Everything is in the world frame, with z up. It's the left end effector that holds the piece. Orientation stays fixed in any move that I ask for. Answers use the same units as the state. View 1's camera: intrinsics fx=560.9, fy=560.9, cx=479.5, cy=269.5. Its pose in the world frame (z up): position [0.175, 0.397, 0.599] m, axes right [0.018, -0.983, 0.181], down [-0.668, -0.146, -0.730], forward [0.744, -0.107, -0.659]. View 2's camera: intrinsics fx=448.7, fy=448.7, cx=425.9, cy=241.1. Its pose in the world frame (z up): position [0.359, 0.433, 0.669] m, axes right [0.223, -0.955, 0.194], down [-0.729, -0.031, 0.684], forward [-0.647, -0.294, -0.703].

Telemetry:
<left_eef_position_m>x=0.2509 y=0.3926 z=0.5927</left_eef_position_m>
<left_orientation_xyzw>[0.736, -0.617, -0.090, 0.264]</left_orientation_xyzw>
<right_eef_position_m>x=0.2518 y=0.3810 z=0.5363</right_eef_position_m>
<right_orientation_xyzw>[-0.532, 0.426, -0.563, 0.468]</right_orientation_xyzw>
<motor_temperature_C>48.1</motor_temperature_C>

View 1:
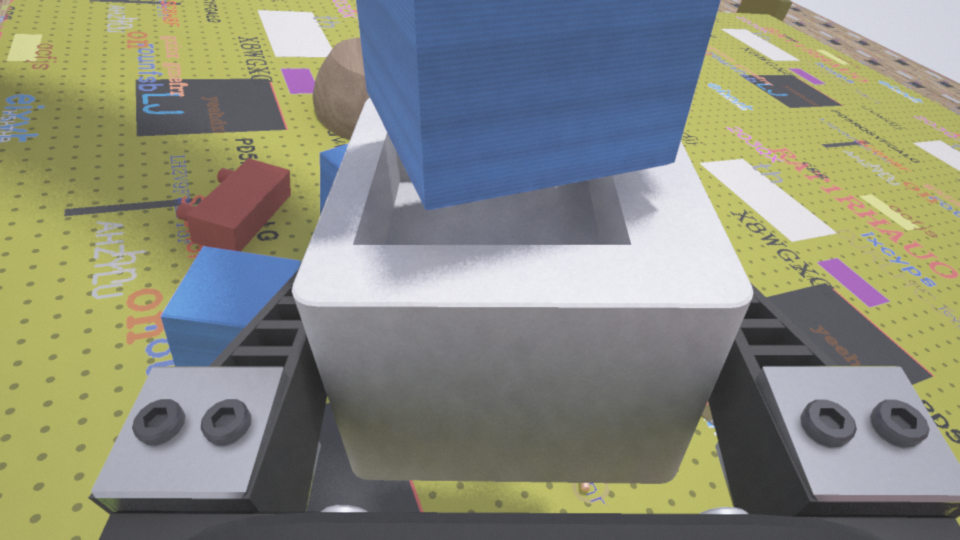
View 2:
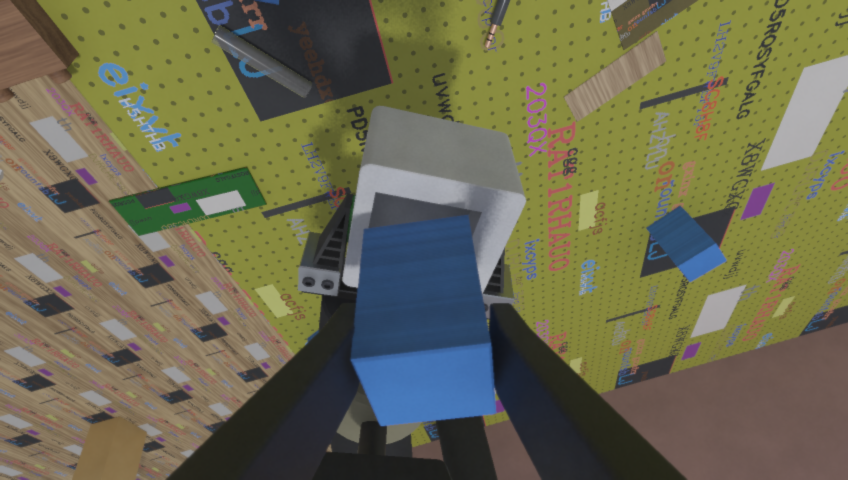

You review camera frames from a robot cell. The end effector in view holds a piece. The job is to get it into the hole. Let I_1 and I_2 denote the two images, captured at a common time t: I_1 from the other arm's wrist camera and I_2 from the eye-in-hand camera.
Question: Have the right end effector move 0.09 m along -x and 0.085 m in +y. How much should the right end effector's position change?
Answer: x=-0.0900 y=0.0850 z=0.0000
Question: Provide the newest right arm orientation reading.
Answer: [-0.532, 0.426, -0.563, 0.468]
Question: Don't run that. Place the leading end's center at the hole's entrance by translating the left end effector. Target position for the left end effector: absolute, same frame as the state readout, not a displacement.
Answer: x=0.2513 y=0.3932 z=0.5848
